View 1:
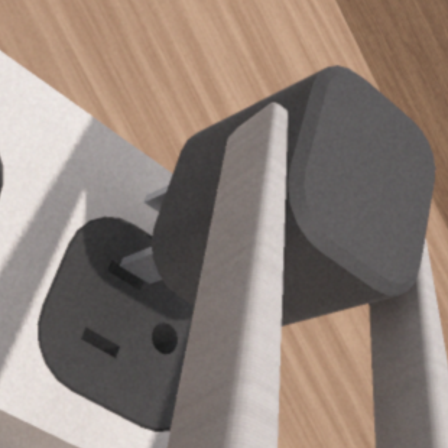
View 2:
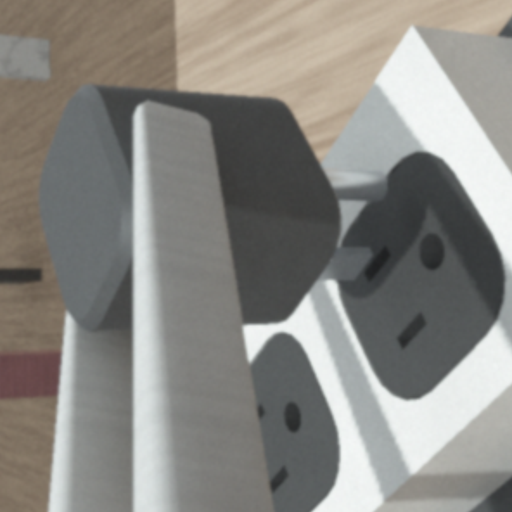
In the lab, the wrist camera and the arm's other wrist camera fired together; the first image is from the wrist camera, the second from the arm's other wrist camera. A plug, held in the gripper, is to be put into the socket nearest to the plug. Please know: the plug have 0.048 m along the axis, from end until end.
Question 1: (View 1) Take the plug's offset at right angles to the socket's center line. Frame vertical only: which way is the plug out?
Toward the top
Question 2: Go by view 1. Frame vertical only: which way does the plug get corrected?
Toward the bottom
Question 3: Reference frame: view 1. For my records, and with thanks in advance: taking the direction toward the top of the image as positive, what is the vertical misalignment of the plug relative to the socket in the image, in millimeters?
+9.1 mm
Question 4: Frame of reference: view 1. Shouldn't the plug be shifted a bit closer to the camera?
Yes
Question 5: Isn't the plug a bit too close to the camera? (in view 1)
No
